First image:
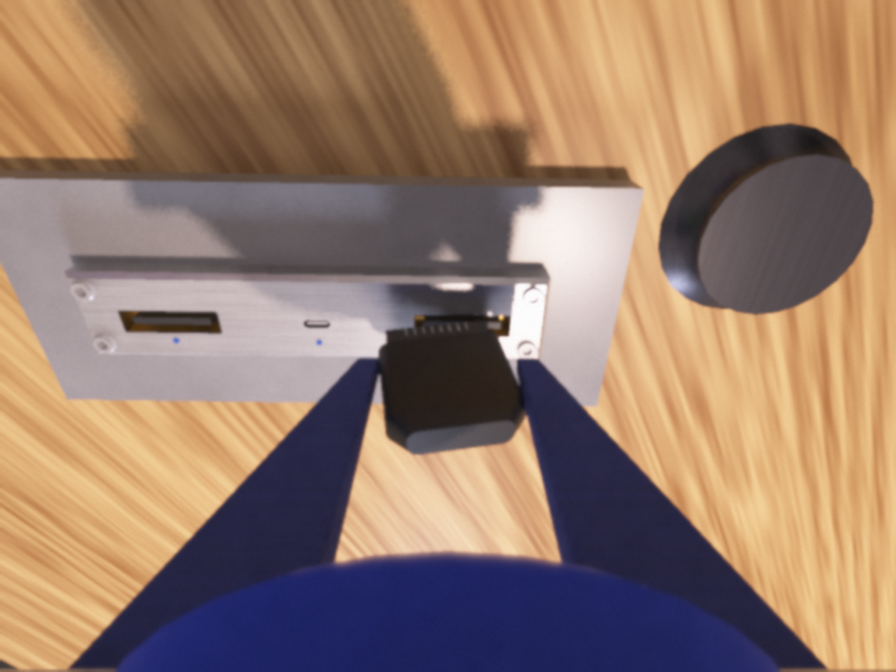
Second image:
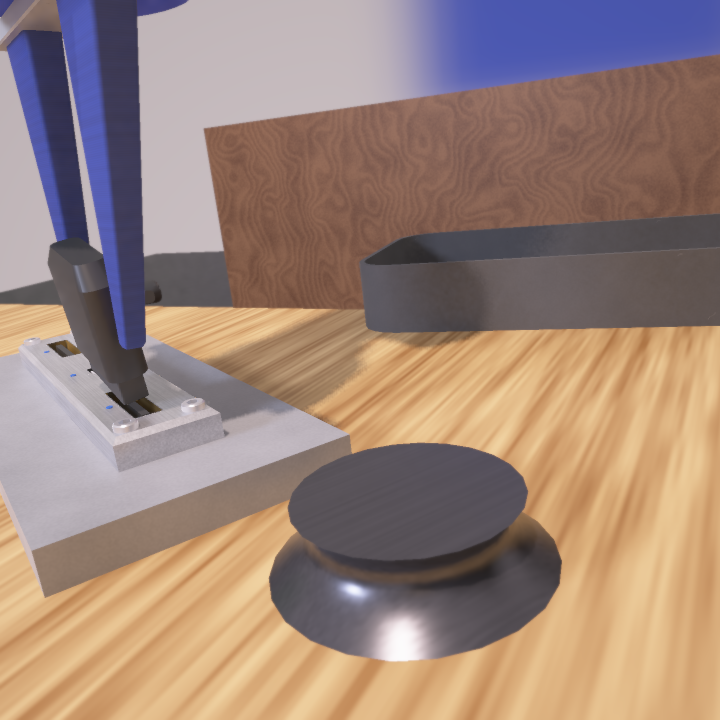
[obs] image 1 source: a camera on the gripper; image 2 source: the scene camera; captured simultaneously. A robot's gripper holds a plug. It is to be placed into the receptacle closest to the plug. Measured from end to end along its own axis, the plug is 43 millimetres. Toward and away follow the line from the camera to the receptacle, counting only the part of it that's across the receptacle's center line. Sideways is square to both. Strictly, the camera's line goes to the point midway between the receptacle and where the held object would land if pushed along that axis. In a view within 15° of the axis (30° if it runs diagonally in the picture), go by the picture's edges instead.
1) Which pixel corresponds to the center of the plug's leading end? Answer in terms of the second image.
[119, 381]
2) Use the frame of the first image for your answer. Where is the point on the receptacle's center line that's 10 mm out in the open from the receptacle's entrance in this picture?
[463, 342]
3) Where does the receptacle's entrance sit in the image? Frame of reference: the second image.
[132, 401]
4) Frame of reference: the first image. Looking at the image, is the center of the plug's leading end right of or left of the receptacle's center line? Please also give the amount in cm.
0.86 cm left
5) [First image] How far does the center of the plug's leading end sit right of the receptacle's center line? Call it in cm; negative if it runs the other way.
-0.86
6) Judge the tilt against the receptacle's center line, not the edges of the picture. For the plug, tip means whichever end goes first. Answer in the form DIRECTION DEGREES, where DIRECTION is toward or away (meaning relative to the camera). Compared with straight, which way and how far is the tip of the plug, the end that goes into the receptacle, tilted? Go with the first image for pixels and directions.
toward 7
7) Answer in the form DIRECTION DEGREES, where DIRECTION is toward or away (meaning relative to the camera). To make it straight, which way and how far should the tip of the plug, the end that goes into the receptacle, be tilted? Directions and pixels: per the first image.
away 7
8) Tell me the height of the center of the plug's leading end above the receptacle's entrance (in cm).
0.47
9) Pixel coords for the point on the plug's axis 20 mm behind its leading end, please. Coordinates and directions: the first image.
[446, 376]
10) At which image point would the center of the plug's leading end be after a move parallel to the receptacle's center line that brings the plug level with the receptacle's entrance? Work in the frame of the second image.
[122, 395]
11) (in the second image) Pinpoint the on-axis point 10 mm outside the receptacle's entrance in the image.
[125, 370]
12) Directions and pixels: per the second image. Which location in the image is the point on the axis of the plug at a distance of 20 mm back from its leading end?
[100, 323]
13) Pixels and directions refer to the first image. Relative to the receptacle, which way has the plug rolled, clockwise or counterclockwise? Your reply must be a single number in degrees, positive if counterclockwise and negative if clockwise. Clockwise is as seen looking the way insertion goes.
+1
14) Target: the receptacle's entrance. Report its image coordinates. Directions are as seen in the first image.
[462, 326]
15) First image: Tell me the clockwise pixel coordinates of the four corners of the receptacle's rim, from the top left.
[413, 314], [512, 315], [510, 337], [413, 336]
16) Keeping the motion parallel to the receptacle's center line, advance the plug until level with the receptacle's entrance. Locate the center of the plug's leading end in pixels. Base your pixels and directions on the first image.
[435, 327]
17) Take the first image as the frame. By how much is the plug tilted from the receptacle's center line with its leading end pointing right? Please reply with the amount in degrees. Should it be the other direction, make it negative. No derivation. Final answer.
-10
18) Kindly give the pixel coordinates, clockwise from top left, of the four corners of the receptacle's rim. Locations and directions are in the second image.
[104, 393], [130, 386], [162, 410], [134, 418]
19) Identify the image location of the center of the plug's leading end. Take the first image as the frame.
[435, 334]
